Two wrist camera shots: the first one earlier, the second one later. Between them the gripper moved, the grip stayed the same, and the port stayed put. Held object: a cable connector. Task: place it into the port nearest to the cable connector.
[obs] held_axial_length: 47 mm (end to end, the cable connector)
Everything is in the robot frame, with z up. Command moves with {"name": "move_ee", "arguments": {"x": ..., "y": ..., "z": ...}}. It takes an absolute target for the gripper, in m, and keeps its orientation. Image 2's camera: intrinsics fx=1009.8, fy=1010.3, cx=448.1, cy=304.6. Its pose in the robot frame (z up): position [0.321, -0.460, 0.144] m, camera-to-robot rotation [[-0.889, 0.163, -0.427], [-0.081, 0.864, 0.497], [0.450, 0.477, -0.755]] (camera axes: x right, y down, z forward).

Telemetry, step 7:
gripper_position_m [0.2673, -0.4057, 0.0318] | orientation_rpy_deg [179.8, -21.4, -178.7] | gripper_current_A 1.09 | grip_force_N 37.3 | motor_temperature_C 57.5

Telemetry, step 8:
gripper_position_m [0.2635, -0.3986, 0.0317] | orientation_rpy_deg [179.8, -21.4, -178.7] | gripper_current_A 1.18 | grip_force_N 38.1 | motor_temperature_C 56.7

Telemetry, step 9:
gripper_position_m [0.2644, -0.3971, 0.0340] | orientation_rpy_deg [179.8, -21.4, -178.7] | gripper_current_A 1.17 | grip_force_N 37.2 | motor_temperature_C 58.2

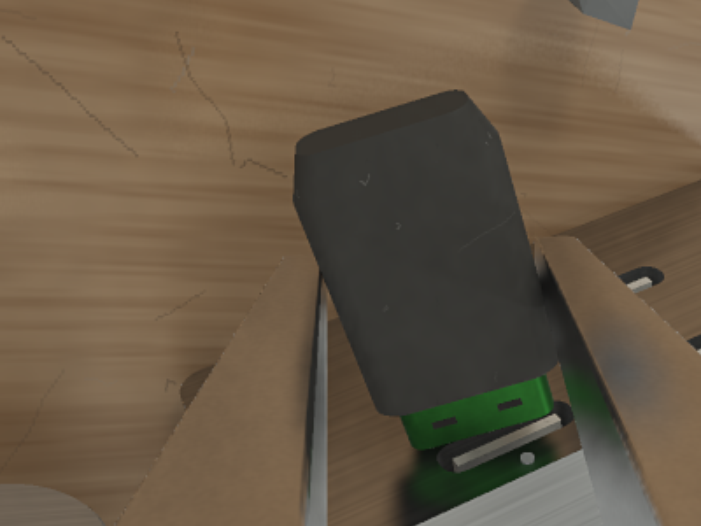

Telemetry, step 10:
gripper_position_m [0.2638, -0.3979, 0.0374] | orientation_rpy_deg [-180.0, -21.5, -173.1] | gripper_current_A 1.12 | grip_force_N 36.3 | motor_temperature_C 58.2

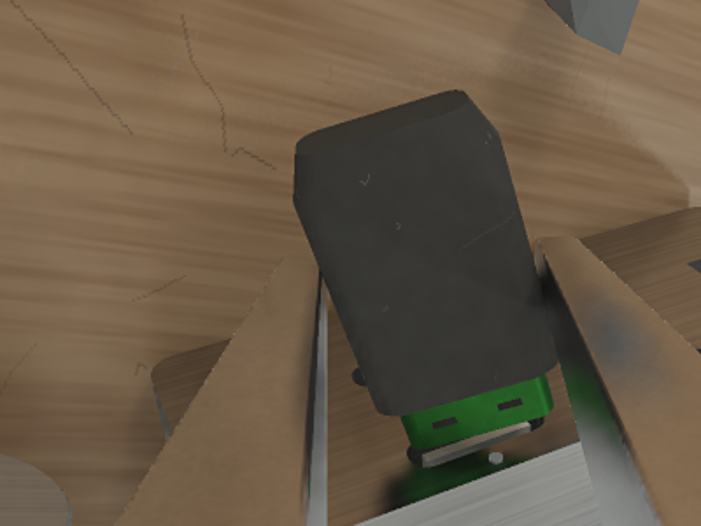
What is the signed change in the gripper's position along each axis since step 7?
[-0.0035, 0.0078, 0.0056]
